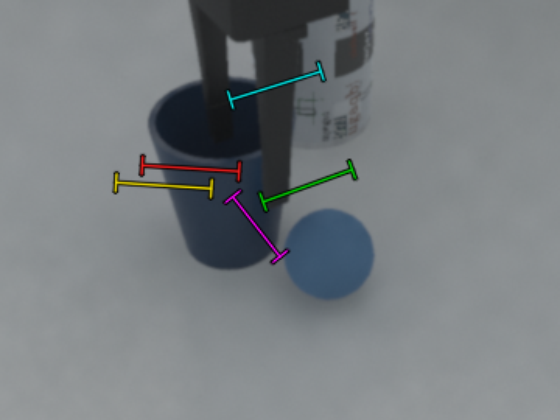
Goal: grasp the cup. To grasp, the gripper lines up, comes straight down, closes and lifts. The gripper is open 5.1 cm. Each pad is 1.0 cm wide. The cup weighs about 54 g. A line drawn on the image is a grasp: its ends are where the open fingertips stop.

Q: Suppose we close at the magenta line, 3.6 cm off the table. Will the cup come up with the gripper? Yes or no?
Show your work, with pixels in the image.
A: Open fingertips: [232, 196] and [279, 256]
Way in: clear.
The fingers overlap it by 4.5 cm from their tips.
Width at the pads: 0.8 cm
Once gripped, the pads press on it head-on.
Weight: about 54 g
Center of mass: [227, 184], 3.1 cm horizontally from the middle of where it's gripped
The pads can hold that.
Answer: Yes
